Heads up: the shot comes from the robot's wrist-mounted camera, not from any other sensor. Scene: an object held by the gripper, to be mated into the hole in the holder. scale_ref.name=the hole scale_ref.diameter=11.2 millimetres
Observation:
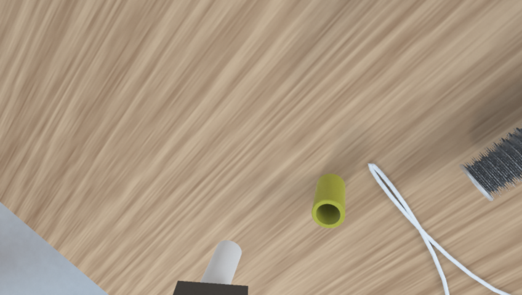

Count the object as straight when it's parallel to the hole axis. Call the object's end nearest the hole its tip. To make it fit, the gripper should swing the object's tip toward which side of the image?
Right
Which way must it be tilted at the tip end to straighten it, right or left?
right
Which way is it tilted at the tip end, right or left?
left
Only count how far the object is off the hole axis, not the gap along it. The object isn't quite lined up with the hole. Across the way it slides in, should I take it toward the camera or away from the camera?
toward
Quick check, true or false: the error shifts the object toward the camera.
False
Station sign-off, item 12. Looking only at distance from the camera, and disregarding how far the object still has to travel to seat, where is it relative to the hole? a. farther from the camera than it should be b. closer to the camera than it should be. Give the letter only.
a
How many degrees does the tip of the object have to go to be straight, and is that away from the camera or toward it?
5°, away from the camera
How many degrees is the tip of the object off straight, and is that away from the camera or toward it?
5°, toward the camera
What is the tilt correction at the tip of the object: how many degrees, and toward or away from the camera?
5° away from the camera
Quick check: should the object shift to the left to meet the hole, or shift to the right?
It should shift to the right.
